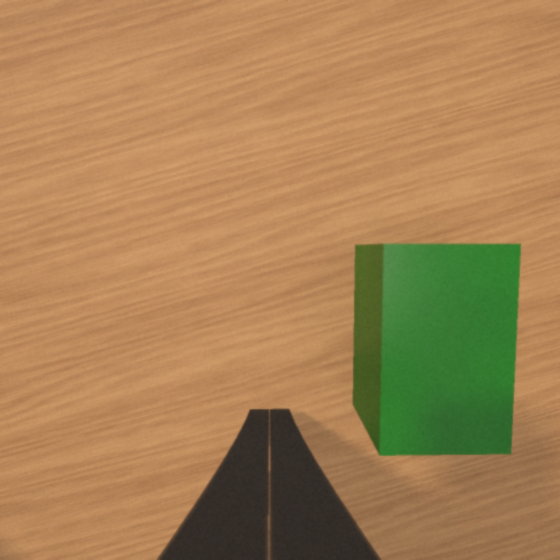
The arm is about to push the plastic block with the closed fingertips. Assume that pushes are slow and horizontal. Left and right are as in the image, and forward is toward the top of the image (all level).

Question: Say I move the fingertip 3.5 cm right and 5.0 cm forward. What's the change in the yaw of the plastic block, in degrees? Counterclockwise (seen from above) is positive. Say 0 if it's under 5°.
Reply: -19

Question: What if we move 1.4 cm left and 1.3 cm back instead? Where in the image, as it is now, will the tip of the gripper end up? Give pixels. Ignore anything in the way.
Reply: (231, 451)
